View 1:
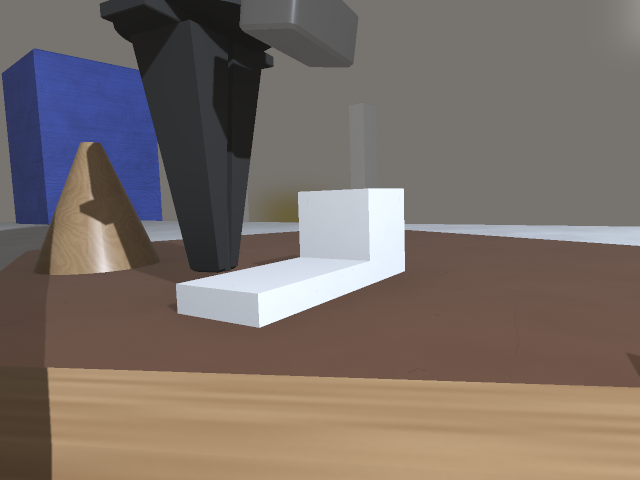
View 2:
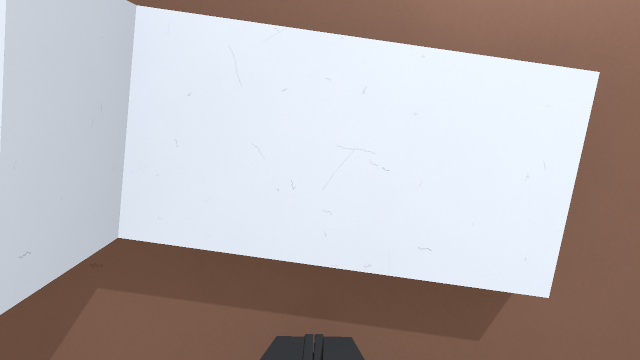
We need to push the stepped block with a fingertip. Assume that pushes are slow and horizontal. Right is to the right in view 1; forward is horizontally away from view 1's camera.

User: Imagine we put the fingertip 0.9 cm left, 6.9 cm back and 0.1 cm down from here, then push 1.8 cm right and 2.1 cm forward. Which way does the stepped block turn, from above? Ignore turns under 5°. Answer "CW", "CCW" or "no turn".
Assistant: no turn
